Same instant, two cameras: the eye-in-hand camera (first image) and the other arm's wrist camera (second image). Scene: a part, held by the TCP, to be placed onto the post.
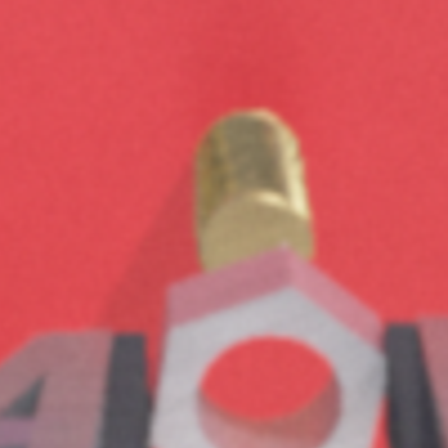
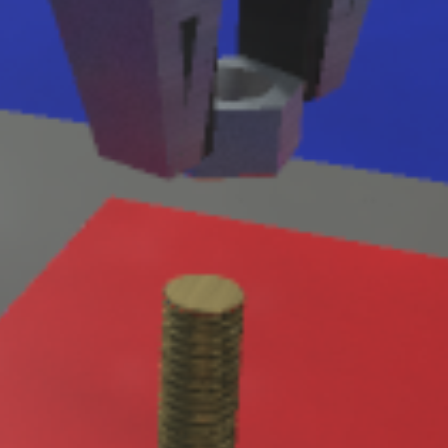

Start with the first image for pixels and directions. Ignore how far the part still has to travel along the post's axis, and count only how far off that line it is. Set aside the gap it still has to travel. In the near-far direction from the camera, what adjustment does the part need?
Move it nearer the camera.

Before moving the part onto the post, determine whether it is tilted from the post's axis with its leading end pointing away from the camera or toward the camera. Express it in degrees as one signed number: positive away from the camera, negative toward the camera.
0
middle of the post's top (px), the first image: (254, 248)
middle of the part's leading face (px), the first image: (263, 354)
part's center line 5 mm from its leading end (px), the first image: (267, 389)
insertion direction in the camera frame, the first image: [-0.02, -0.36, 0.93]
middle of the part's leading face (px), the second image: (219, 151)
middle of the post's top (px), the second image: (203, 291)
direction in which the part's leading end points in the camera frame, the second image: [0.02, 0.91, 0.40]
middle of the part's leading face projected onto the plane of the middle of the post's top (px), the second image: (211, 294)
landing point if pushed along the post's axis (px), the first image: (255, 261)

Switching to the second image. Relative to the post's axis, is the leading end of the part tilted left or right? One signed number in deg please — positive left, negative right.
1
